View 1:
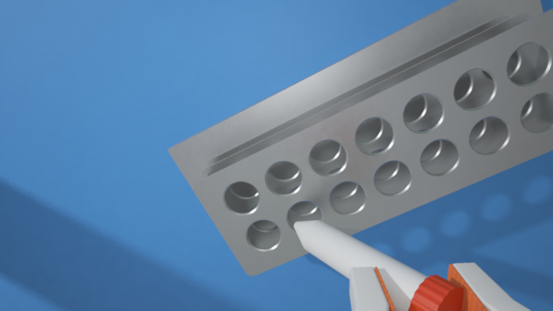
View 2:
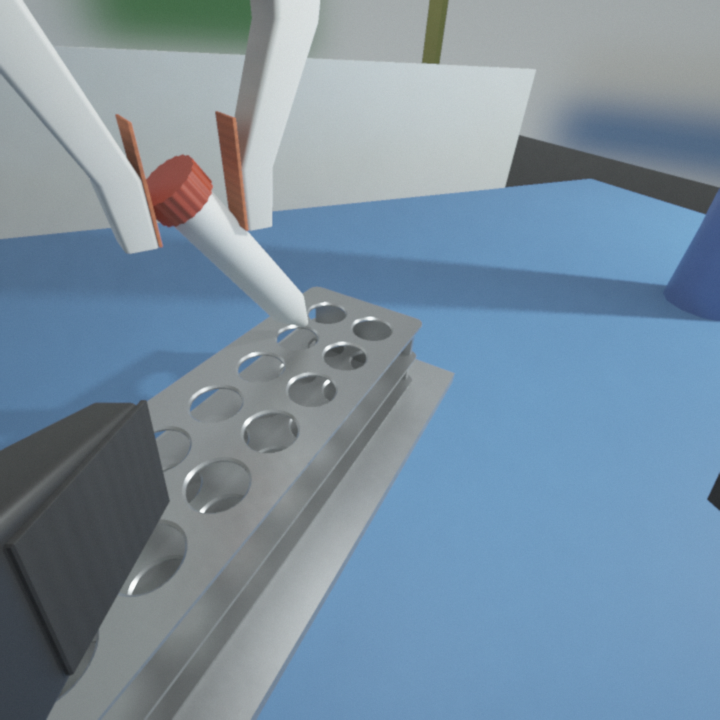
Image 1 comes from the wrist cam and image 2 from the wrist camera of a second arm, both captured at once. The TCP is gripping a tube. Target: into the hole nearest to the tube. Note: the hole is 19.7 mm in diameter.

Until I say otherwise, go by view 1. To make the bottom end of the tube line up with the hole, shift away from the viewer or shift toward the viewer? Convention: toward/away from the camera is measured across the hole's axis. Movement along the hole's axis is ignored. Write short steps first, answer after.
View 1: tip at x=296, y=225, hole at x=304, y=217
View 2: tip at x=304, y=323, hole at x=297, y=337
Let g be the gap along the axis, d the offset away from view 1's camera, and s the offset to the right in view 1
s ≈ -5.0 mm
In view 1 it looks 3.6 mm out along the axis: 0.49 g + 0.87 d + 0.02 s = 3.6
In view 2 it looks 6.6 mm out along the axis: 0.82 g + 0.48 d - 0.31 s = 6.6
Solving: g = 5.5 mm, d = 1.2 mm
Final answer: toward
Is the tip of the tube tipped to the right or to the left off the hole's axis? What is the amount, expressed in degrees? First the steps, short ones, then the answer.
Tip at x=296, y=225
50 mm back along its center line: x=366, y=266
If it were straight, that would be at x=302, y=287
The difference has a component of 67.2 px to the right
At about 2.35 px/mm, that's 67.2 / 2.35 = 28.6 mm
Its tail end leans asin(28.6 / 50) = 35° that way, so its tip points to the left
Final answer: 35° left
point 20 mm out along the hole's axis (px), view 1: x=307, y=236
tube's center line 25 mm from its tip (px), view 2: x=275, y=294
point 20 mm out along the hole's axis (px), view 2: x=295, y=300
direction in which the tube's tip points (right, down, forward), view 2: [0.38, 0.43, 0.82]
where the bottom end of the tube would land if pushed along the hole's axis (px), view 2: x=304, y=332
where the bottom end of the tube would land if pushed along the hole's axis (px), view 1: x=296, y=220
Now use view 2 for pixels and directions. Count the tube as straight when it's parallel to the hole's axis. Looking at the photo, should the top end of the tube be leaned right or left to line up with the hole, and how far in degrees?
Right, 28°
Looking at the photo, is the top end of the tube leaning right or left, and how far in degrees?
Left, 28°
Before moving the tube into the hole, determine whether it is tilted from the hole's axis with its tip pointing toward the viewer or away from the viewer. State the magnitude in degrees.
21° away
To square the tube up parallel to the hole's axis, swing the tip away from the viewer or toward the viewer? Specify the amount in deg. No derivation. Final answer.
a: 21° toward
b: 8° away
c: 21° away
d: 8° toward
a
